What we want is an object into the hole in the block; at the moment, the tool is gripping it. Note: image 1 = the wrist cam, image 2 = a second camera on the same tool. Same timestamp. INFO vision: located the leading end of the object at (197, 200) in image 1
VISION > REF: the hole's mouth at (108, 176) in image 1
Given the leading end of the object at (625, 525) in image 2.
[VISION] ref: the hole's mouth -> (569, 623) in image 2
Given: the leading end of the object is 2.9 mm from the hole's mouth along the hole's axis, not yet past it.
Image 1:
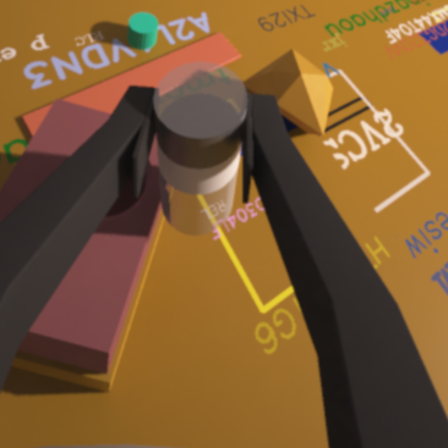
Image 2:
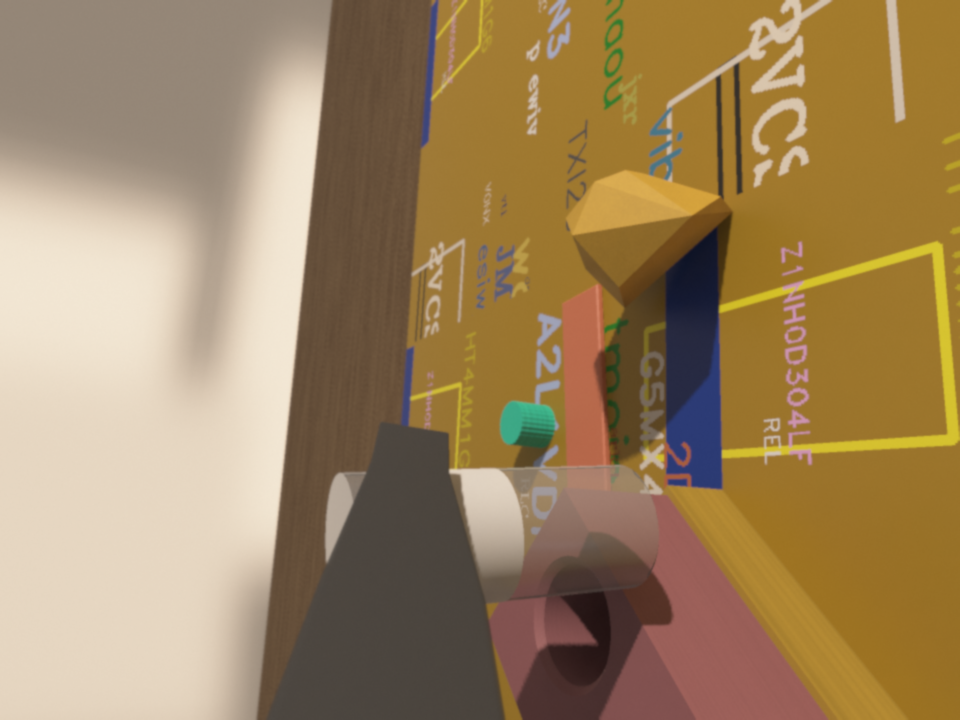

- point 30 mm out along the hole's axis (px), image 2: (459, 627)

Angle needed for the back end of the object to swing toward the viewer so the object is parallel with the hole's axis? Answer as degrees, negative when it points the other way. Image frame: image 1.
1
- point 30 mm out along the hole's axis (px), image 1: (110, 135)

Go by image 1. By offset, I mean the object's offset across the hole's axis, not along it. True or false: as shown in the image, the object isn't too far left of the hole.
True

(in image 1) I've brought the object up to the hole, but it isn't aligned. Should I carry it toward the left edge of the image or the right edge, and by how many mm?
The left edge, 33.9 mm

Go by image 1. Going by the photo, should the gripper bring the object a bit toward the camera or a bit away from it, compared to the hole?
A bit away from the camera, 6.2 mm.
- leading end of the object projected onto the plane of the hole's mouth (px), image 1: (196, 203)
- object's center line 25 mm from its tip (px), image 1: (198, 165)
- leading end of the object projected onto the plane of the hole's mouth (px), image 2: (635, 525)

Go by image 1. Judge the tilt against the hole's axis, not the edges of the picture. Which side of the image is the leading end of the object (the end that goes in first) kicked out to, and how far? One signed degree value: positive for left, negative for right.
-7°

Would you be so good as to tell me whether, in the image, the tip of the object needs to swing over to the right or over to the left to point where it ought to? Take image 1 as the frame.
It needs to swing 7° over to the left.
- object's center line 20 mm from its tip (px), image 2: (545, 530)
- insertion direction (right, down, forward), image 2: [0.88, 0.14, 0.46]

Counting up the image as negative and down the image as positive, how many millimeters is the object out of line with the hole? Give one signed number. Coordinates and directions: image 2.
-22.0 mm
